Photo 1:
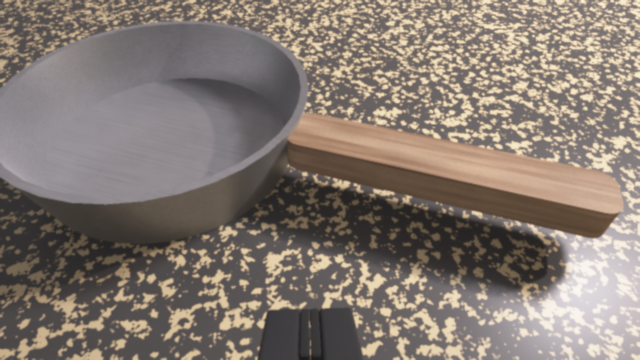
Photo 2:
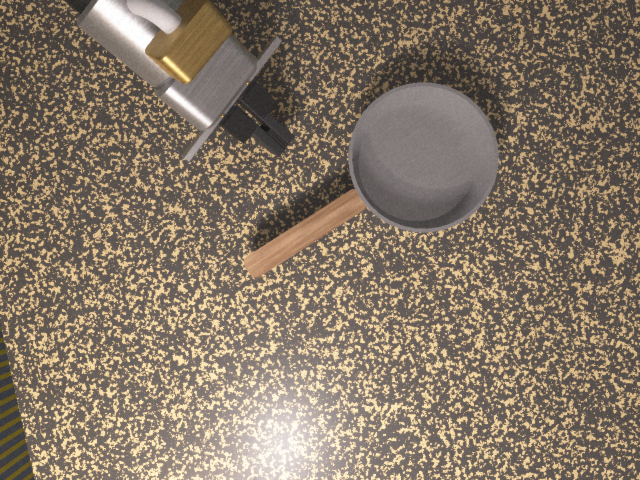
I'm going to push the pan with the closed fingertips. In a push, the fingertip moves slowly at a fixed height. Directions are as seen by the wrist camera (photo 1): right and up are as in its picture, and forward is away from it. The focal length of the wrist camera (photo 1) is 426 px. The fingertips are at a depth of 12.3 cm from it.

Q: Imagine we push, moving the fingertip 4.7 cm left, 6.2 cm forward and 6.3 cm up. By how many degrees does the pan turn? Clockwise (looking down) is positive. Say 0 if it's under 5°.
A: 0

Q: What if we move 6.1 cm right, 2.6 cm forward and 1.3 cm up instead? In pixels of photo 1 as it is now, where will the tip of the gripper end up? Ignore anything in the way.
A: (486, 280)
